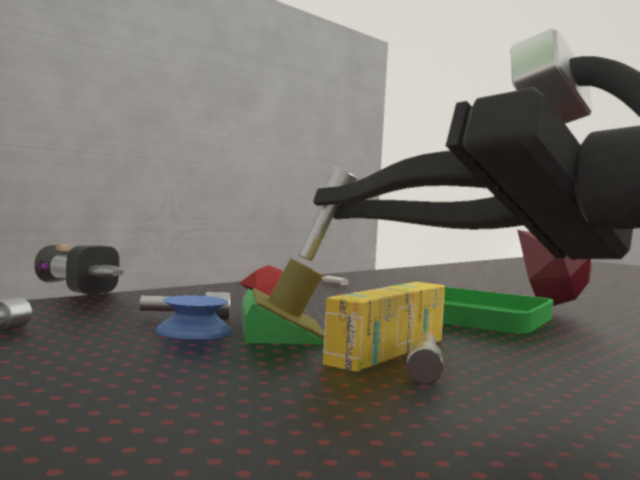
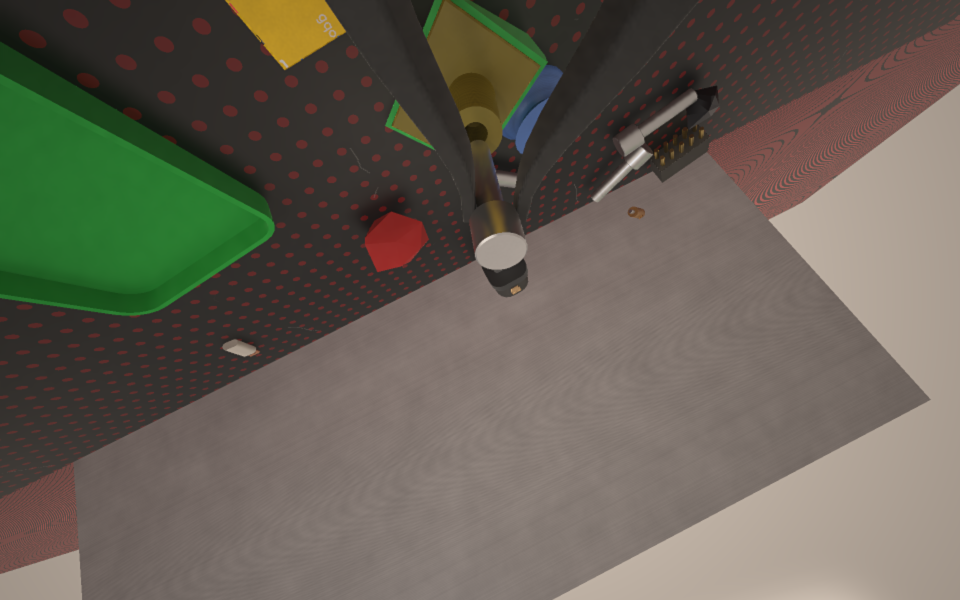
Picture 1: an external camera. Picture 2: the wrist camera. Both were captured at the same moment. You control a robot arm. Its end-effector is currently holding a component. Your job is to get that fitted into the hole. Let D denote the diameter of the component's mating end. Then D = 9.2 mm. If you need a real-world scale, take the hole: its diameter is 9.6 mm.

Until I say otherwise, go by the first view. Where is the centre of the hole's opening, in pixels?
[306, 266]
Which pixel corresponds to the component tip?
[304, 258]
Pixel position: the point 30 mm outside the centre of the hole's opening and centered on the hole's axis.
[331, 220]
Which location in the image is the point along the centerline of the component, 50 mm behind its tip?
[342, 178]
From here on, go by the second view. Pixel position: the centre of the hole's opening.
[475, 134]
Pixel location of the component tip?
[477, 150]
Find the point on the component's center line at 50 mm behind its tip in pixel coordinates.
[499, 243]
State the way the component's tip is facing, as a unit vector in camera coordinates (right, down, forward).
[-0.14, -0.81, 0.57]
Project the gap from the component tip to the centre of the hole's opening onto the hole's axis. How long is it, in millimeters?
4 mm
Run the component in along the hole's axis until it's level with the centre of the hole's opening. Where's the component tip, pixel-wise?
[476, 145]
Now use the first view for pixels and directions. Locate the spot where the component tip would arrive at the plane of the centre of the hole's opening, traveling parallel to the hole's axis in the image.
[301, 263]
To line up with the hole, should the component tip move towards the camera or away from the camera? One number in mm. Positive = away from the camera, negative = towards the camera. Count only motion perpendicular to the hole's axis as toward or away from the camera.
-3
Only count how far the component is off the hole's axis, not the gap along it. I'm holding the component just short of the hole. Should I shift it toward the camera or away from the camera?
I should shift it toward the camera.
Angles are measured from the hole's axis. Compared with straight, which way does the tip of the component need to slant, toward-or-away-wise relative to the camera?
Toward the camera
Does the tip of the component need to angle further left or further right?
Further left
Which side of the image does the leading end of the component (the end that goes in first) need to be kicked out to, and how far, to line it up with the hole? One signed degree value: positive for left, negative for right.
3°
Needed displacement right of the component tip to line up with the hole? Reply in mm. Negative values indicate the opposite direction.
+3
